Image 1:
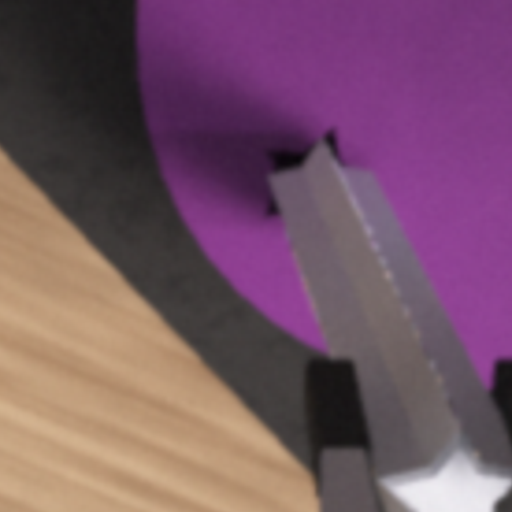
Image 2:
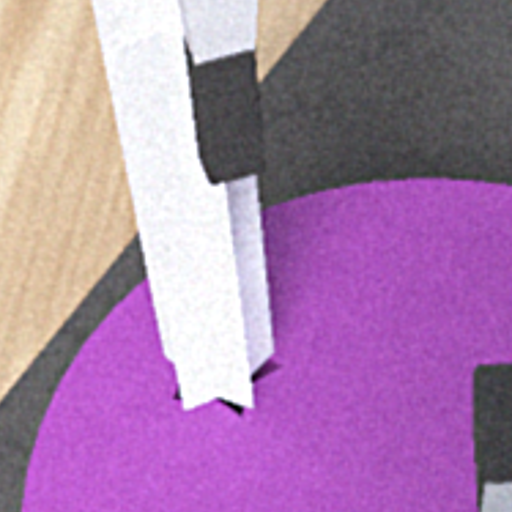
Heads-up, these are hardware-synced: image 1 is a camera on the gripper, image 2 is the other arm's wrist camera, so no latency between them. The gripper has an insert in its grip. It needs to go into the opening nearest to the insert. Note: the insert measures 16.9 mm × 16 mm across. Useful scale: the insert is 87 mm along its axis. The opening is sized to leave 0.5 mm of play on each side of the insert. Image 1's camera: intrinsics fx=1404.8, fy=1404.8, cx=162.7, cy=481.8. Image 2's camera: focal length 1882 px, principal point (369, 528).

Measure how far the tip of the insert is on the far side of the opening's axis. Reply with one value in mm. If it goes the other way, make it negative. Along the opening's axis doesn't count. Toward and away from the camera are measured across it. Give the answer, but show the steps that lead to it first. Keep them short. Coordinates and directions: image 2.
Image 2: tip at (219, 371), opening at (222, 367)
Image 1: tip at (318, 187), opening at (313, 182)
Let g be the gap along the axis, d the offset away from image 2's camera, and s the offset to the right in image 2
s ≈ -0.5 mm
In image 2 it looks -0.4 mm out along the axis: 0.56 g + 0.83 d = -0.4
In image 1 it looks 1.0 mm out along the axis: 0.38 g - 0.44 d - 0.82 s = 1.0
Solving: g = 0.6 mm, d = -0.9 mm
Final answer: -0.9
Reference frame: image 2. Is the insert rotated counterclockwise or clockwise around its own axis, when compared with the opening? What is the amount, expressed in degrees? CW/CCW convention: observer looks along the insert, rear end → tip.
18 degrees counterclockwise
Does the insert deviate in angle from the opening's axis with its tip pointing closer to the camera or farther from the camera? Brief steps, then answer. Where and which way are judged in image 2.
Tip at (219, 371)
50 mm back along its center line: (190, 183)
If it were straight, that would be at (191, 161)
The difference has a component of 20.8 px closer to the camera
At about 5.89 px/mm, that's 20.8 / 5.89 = 3.5 mm
Its rear end leans asin(3.5 / 50) = 4° that way, so its tip points farther from the camera
Final answer: farther
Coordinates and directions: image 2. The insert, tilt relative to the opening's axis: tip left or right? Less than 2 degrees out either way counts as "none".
none
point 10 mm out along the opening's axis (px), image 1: (319, 206)
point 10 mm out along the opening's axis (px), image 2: (217, 331)
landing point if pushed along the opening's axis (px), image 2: (219, 372)
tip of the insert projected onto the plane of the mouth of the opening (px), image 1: (317, 186)
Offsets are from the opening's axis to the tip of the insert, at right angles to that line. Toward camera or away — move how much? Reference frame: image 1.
0.9 mm toward the camera.
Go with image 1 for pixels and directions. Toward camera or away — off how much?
0.9 mm away from the camera.
